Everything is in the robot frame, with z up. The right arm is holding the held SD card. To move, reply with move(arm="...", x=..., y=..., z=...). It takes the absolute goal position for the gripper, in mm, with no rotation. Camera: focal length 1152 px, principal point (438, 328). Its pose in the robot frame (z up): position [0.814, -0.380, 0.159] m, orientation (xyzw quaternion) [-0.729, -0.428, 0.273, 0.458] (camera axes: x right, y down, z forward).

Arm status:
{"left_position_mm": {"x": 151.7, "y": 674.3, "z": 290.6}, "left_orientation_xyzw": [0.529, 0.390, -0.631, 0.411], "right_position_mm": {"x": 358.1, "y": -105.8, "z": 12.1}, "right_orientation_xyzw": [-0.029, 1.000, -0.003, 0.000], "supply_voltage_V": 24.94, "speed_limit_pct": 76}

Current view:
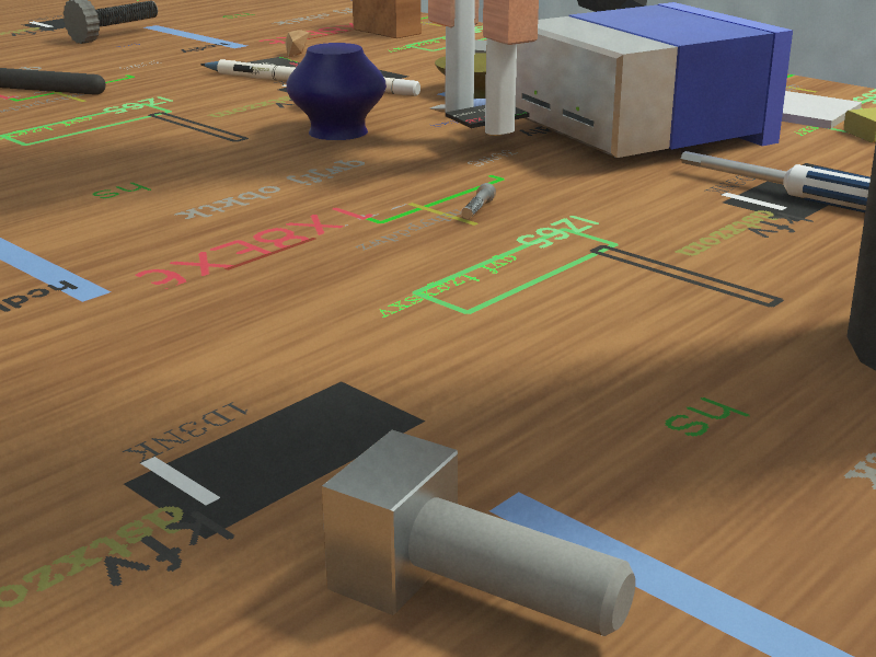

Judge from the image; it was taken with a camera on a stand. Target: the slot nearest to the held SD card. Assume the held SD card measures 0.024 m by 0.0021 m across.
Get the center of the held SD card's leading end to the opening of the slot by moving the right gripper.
move(arm="right", x=358.1, y=-94.5, z=14.4)
